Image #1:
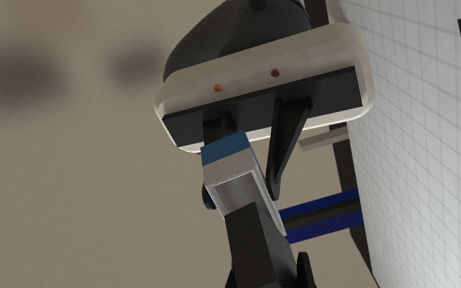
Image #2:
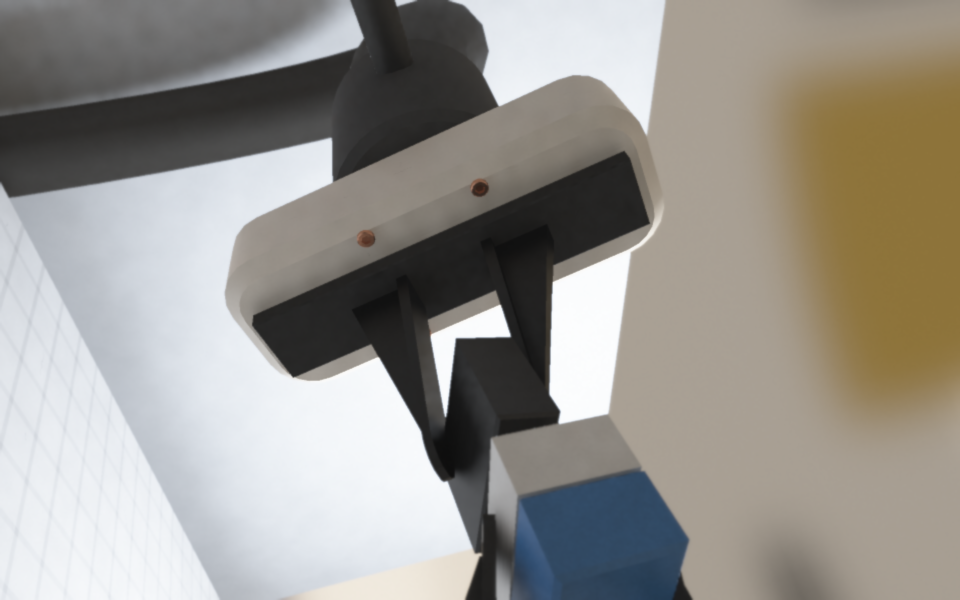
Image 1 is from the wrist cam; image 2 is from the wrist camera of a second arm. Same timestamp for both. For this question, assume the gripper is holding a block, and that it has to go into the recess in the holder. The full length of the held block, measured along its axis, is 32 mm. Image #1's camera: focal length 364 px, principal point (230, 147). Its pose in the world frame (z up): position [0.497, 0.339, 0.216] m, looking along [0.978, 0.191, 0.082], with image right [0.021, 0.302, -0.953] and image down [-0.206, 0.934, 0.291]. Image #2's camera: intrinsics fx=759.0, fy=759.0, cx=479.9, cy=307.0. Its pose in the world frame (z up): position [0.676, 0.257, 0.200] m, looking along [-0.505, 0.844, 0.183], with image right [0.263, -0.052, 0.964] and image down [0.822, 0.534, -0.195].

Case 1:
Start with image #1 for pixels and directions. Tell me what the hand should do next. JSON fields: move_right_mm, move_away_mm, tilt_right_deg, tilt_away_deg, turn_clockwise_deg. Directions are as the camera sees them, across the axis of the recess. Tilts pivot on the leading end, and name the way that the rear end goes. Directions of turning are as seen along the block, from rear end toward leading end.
{"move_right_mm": -2.1, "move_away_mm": -2.5, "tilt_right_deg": 0, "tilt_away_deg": -8, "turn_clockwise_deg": 8}

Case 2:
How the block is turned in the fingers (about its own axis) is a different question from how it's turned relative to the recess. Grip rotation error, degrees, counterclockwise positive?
+31°

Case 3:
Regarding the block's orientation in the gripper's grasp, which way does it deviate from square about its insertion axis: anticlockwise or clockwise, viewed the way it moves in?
Anticlockwise
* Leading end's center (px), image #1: (258, 229)
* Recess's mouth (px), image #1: (248, 212)
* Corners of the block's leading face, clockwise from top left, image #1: (226, 214), (253, 201), (286, 241), (262, 252)
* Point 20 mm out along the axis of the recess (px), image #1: (258, 249)
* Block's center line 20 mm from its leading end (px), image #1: (270, 274)
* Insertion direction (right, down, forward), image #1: [-0.13, -0.53, 0.84]
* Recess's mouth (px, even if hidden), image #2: (541, 505)
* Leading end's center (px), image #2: (517, 487)
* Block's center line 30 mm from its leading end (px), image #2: (475, 403)
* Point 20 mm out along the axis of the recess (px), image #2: (505, 432)
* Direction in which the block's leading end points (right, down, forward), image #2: [0.28, 0.44, -0.86]
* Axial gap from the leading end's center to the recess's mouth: 7.7 mm
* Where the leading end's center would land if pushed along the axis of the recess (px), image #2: (531, 517)
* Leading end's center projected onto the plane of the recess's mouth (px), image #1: (254, 215)

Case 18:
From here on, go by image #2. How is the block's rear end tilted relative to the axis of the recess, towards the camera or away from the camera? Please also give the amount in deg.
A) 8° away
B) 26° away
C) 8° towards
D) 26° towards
A
